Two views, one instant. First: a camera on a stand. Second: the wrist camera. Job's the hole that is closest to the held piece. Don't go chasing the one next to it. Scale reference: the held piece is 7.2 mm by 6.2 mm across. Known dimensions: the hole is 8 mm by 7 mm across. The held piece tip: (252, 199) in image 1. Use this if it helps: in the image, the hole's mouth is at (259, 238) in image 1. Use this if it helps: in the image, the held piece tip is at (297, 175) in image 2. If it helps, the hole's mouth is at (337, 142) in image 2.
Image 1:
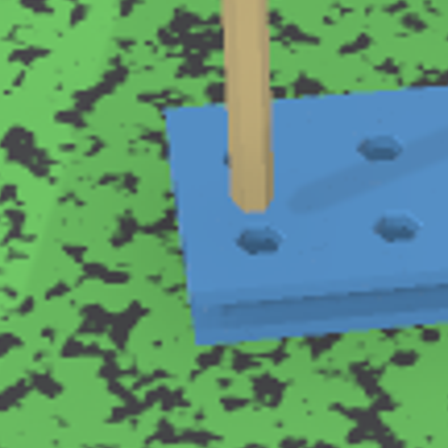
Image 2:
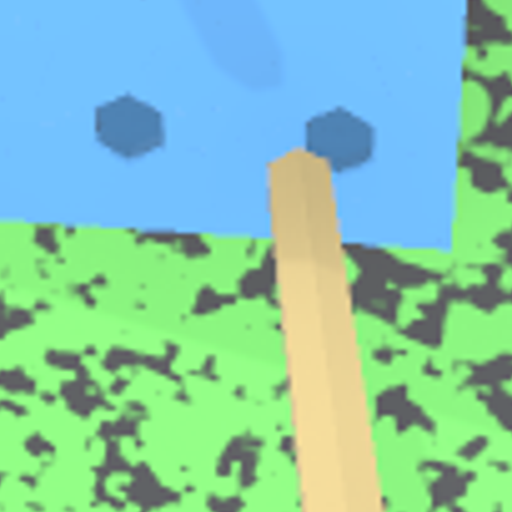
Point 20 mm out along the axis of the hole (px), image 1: (254, 144)
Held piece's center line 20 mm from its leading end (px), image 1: (249, 118)
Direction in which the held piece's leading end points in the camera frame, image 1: [-0.07, 0.55, 0.83]
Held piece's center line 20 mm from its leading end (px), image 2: (313, 296)
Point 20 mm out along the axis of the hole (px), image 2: (320, 258)
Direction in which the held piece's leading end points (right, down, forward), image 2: [-0.10, -0.47, 0.88]
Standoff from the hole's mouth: 5.6 mm
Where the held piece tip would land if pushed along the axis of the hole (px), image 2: (303, 144)
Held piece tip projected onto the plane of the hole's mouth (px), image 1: (254, 225)
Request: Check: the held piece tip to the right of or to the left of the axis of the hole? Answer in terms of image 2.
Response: Left
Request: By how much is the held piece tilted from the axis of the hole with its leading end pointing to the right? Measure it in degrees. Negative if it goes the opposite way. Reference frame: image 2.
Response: -10
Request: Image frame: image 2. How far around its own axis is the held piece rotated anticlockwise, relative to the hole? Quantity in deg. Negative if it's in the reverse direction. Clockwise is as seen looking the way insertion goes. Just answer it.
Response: 1
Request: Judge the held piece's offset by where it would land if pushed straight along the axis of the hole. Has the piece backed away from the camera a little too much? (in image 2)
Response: Yes
